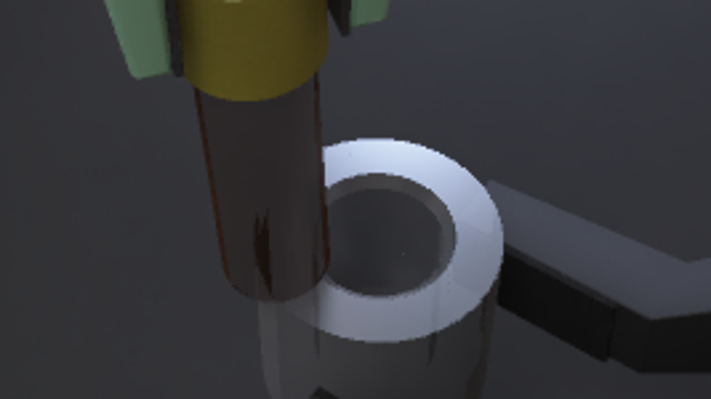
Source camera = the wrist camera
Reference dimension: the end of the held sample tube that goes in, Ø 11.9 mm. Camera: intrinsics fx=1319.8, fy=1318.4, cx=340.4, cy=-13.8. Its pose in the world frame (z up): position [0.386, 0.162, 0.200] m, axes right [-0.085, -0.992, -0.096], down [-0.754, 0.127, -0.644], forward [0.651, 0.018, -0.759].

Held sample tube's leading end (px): (276, 260)
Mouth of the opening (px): (378, 233)
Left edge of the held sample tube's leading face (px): (228, 261)
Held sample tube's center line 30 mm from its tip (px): (255, 80)
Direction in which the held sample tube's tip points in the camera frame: [0.03, 0.72, 0.70]
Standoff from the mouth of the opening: 0.4 mm
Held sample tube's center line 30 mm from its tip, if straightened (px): (266, 72)
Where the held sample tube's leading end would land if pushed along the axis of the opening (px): (276, 262)

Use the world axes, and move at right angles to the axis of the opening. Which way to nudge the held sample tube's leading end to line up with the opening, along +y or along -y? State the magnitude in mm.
-y, 11.6 mm

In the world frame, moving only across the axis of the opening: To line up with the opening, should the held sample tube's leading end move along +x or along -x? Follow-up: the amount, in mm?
+x, 3.0 mm

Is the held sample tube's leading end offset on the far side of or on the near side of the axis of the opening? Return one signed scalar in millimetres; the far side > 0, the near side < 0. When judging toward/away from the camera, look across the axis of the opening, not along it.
-3.8

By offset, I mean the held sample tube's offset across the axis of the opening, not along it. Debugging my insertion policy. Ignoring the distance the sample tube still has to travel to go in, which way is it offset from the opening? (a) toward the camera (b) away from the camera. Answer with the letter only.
a

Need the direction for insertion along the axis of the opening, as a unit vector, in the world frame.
[-0.12, 0.11, -0.99]

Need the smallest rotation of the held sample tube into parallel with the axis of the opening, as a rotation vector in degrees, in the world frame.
[2, 2, 0]

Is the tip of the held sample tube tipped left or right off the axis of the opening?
Right

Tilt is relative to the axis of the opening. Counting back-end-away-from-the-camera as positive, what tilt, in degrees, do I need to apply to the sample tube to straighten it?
2 degrees

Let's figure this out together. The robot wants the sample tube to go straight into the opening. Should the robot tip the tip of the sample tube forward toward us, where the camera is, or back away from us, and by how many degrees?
Forward toward us, 2 degrees.
